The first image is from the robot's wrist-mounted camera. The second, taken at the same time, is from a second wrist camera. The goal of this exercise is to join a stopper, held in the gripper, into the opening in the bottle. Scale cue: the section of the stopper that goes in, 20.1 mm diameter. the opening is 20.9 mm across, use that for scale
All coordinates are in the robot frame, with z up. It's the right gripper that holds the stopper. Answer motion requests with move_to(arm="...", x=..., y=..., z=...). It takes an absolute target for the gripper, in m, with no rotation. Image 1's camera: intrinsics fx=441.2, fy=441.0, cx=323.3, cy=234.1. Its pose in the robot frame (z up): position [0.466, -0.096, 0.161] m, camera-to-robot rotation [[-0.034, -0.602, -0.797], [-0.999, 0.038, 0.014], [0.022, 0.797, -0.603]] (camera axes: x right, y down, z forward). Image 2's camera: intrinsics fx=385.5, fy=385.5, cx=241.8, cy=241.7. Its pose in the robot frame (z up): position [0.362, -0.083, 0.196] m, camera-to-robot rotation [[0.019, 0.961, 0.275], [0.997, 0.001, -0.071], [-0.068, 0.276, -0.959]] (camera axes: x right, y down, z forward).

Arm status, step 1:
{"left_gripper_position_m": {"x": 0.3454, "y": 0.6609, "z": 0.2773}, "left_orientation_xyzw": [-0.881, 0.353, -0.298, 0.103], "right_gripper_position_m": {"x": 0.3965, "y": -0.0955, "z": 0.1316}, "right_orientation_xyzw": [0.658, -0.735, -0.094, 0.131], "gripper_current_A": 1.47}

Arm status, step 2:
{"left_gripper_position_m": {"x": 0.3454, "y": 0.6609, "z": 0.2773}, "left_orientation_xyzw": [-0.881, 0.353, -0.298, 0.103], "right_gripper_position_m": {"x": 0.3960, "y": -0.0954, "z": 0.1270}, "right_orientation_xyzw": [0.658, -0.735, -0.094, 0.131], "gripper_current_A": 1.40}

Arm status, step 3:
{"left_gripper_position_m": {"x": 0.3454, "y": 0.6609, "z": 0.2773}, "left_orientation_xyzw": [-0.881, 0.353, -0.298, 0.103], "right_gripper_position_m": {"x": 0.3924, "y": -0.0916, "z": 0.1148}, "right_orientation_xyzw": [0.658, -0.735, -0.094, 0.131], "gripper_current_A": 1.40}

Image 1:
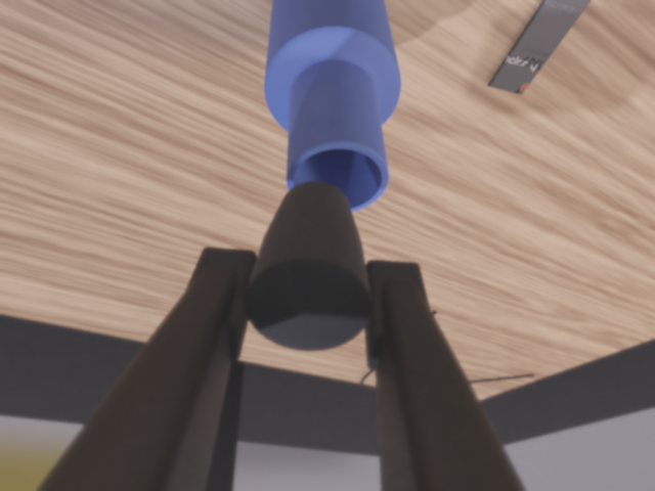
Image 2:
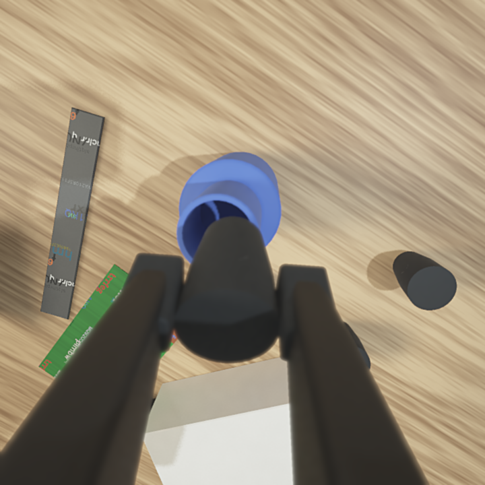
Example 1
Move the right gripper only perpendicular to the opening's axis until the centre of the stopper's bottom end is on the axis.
move_to(arm="right", x=0.3929, y=-0.0970, z=0.1148)
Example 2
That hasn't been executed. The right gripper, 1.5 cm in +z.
move_to(arm="right", x=0.3924, y=-0.0916, z=0.1298)
